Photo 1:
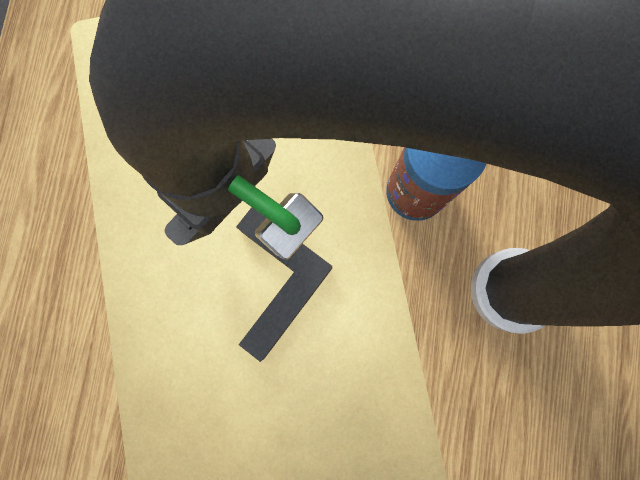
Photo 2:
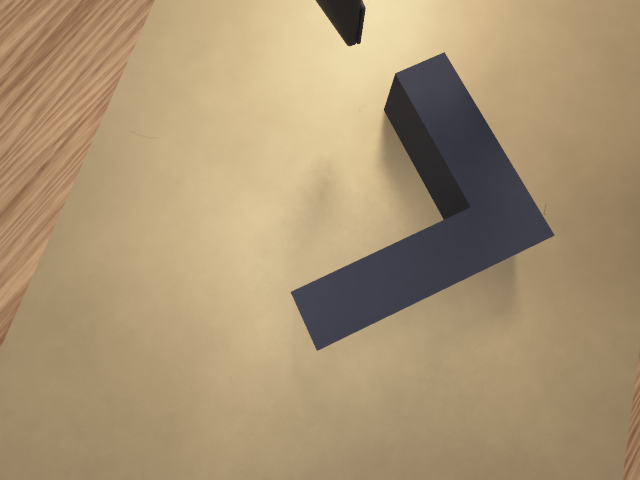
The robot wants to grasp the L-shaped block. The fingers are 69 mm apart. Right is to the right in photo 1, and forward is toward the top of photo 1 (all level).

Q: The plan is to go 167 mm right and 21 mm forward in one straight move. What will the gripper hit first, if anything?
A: The bottle
